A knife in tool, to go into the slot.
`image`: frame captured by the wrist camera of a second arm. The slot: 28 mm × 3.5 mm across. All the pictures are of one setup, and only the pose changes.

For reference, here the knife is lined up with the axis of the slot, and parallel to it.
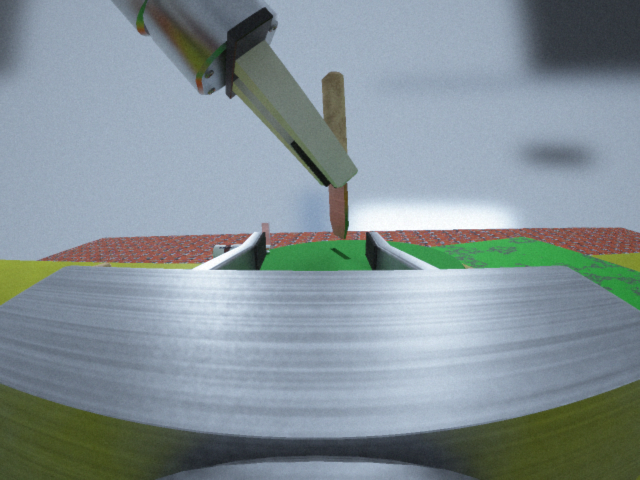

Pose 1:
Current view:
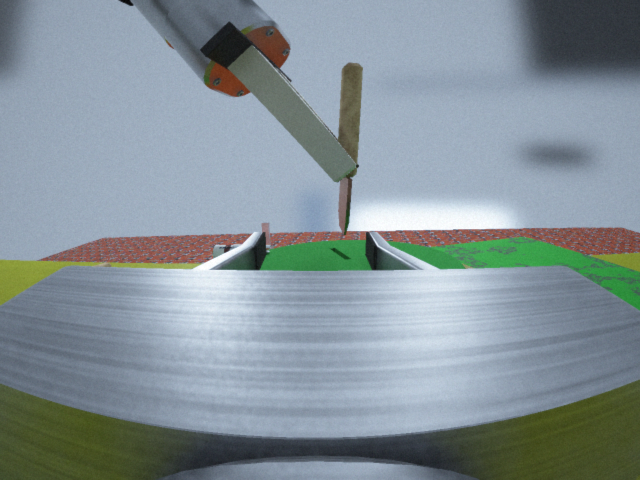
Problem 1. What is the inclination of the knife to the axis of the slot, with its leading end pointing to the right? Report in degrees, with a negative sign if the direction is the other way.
-6

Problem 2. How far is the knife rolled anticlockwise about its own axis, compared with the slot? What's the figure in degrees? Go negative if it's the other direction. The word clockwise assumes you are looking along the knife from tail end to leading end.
-11

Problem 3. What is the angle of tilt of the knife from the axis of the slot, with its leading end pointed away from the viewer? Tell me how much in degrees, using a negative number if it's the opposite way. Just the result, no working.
6
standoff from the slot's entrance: 13.2 mm
